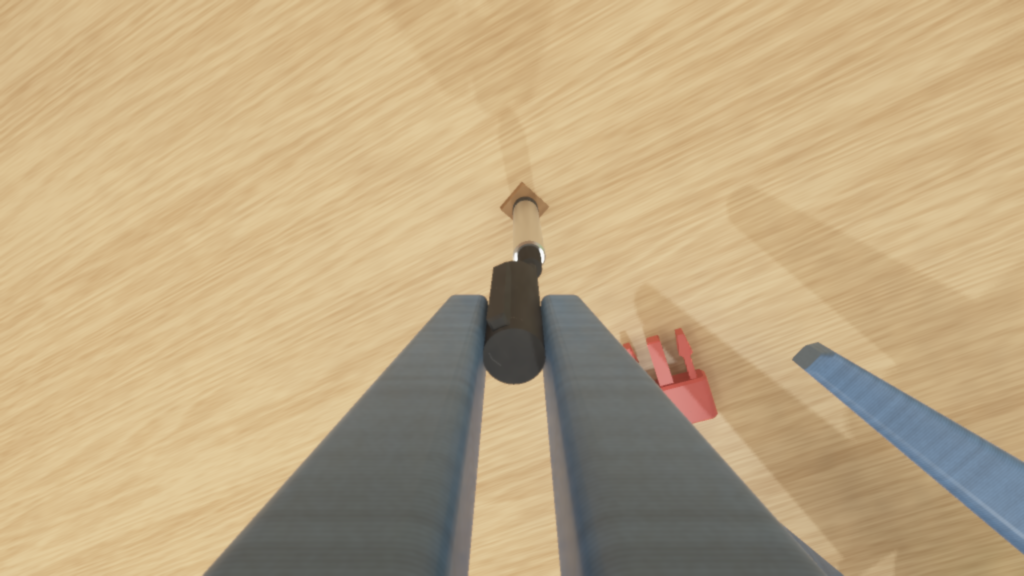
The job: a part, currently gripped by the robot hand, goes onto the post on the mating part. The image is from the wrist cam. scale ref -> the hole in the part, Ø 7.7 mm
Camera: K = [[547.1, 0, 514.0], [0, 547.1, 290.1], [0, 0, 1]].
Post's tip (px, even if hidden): (531, 278)
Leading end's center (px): (515, 281)
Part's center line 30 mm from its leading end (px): (514, 340)
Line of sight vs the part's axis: 20°
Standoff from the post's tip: 5.2 mm
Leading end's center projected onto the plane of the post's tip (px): (515, 274)
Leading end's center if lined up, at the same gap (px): (531, 286)

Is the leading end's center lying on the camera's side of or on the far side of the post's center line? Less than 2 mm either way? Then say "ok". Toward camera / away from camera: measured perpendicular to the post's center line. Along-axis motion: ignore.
ok

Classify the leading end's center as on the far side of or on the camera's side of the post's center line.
Camera's side

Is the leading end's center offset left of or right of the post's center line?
Left
